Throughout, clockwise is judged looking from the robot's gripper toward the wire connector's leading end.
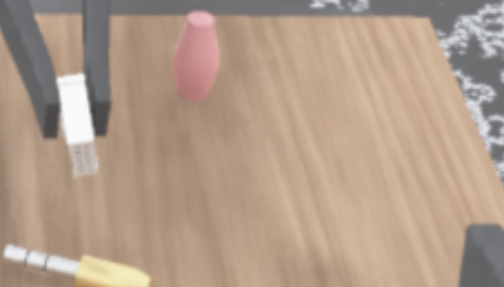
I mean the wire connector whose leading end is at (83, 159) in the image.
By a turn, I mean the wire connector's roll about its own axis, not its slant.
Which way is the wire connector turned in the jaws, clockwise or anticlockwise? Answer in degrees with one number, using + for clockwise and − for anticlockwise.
12
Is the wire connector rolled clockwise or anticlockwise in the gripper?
clockwise
